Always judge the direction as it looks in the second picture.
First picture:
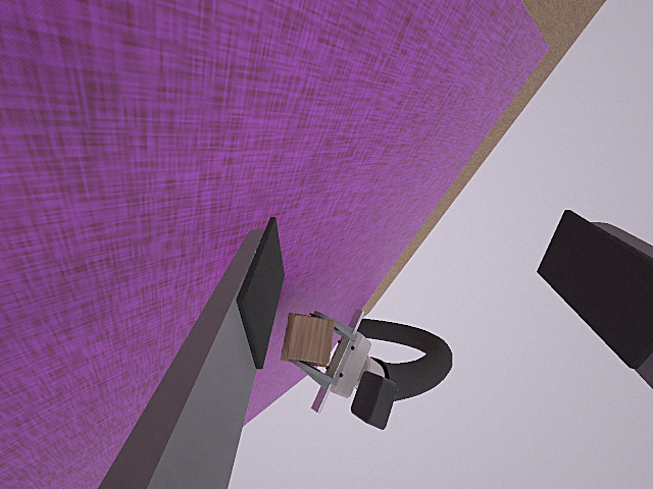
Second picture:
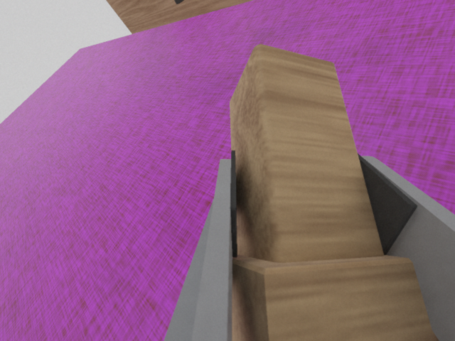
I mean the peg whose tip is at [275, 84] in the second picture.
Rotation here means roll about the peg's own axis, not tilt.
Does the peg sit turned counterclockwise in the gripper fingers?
no

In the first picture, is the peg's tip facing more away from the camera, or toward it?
toward
